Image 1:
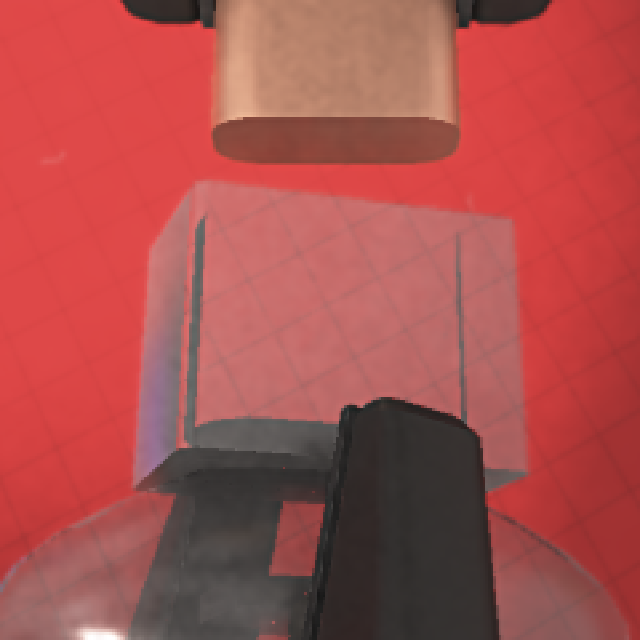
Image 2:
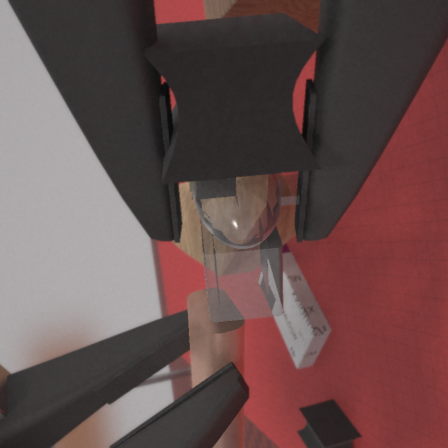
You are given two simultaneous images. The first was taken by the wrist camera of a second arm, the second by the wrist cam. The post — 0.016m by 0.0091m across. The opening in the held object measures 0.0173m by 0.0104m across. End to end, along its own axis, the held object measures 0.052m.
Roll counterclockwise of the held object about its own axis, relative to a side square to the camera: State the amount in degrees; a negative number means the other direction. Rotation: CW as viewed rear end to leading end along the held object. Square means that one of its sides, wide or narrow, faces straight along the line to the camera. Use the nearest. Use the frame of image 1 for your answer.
-18
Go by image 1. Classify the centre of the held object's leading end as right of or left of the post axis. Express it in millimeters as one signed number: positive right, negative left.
-0.5
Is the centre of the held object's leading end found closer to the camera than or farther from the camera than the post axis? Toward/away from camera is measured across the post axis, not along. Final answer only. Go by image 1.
Farther
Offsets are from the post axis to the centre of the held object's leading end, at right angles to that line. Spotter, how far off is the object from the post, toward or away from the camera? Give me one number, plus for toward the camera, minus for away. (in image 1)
-6.0 mm
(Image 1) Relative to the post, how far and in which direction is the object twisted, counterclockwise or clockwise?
It's twisted 18° clockwise.
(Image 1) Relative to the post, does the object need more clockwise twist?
No.
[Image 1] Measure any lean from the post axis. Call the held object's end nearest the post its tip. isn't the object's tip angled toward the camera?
no
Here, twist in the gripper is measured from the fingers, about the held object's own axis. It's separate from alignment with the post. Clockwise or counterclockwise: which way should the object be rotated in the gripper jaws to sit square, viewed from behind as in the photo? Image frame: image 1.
Clockwise
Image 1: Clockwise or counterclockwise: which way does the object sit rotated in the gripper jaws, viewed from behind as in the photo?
Counterclockwise
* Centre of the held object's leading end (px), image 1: (327, 233)
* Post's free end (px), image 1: (335, 142)
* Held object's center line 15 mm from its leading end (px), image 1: (325, 466)
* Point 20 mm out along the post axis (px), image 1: (335, 467)
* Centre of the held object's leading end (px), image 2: (241, 287)
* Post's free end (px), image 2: (214, 309)
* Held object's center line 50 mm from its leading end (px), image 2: (226, 43)
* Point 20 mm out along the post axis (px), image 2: (212, 227)
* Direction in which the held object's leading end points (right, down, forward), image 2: [0.08, 0.87, 0.49]
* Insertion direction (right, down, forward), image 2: [0.02, 0.89, 0.46]
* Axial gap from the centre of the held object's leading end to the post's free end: 4.3 mm
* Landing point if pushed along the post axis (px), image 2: (241, 304)
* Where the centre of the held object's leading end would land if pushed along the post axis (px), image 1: (327, 172)
